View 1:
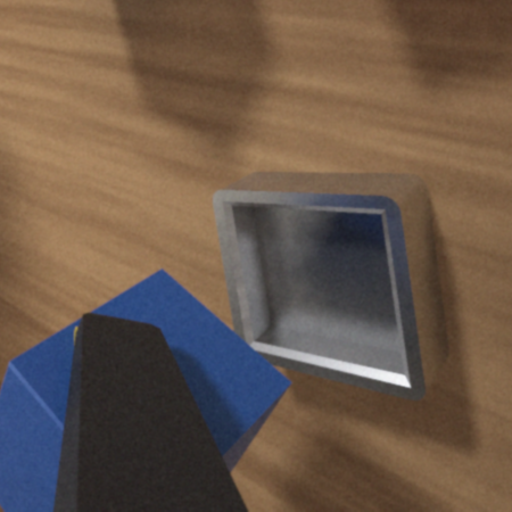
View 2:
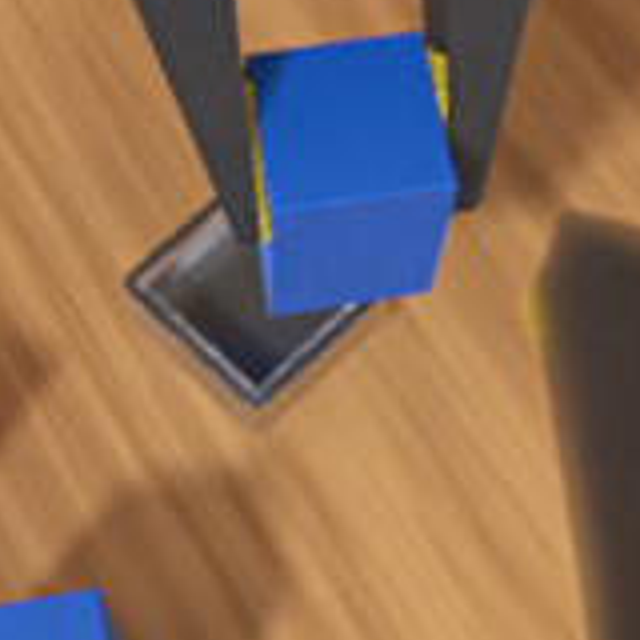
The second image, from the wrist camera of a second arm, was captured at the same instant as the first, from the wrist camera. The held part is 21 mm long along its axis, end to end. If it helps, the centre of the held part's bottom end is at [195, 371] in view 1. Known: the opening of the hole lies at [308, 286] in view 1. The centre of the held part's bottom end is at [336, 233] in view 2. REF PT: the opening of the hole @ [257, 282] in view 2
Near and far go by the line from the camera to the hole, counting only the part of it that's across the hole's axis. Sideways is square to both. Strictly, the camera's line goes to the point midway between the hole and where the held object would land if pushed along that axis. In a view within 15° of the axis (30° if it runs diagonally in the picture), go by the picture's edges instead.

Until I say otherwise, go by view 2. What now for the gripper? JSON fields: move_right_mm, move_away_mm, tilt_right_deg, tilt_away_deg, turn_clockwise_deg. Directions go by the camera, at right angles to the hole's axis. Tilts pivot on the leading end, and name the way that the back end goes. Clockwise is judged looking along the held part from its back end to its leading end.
{"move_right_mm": -7.9, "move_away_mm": 1.0, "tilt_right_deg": 0, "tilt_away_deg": 0, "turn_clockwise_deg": -35}
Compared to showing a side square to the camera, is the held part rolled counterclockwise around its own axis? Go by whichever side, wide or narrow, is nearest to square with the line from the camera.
Yes
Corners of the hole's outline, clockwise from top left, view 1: [228, 207], [378, 216], [402, 378], [250, 343]
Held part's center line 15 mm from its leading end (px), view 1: [97, 454]
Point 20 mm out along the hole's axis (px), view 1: [208, 373]
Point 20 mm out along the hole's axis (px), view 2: [256, 189]
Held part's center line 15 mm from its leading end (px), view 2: [345, 154]
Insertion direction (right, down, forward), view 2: [0.01, 0.33, 0.95]
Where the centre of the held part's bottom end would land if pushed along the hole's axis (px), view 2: [330, 294]
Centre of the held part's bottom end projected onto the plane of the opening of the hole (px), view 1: [261, 315]
